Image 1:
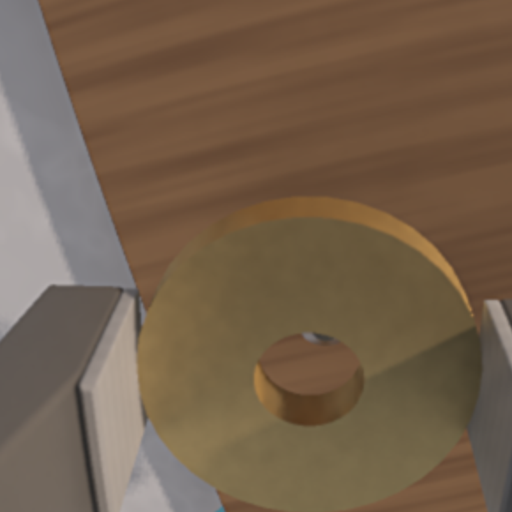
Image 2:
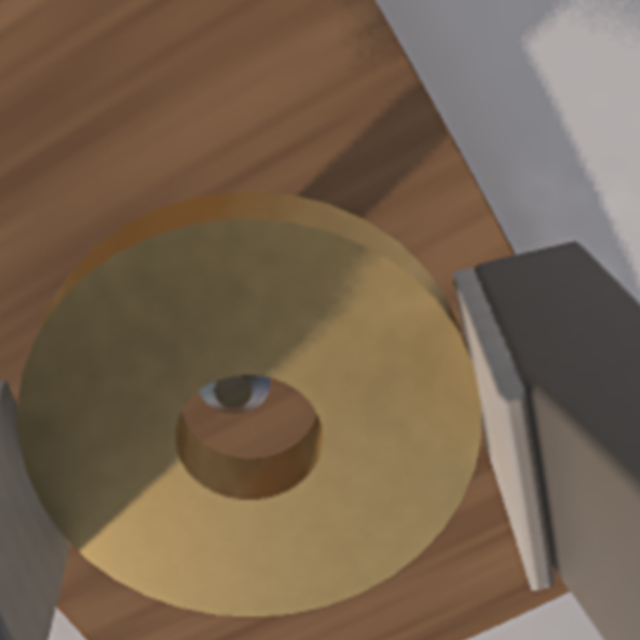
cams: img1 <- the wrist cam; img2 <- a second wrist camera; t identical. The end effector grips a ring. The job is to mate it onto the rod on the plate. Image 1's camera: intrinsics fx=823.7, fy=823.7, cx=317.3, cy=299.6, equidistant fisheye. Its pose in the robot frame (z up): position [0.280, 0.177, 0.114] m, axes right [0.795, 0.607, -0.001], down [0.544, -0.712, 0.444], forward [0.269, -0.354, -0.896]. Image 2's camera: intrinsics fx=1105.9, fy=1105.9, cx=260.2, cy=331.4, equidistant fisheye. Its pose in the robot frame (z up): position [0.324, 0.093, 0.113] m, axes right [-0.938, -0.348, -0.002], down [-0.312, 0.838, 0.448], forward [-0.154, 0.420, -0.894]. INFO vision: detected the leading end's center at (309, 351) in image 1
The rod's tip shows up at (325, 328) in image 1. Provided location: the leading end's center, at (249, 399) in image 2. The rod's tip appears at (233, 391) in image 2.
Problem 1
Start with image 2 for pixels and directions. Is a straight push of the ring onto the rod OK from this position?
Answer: Yes. It's lined up and straight, so push it straight on.

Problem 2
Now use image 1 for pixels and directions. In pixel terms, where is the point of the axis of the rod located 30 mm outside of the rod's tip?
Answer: (328, 488)

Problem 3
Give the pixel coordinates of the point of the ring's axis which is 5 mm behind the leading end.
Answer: (309, 374)

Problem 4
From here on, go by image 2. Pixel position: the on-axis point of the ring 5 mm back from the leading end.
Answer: (249, 430)

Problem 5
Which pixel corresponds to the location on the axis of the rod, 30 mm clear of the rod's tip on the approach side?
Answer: (223, 610)

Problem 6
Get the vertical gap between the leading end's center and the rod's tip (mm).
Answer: 4.0 mm

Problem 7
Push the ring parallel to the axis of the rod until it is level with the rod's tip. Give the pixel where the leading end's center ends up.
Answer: (250, 377)

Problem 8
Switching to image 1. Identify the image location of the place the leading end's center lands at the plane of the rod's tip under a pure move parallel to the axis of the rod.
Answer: (310, 335)
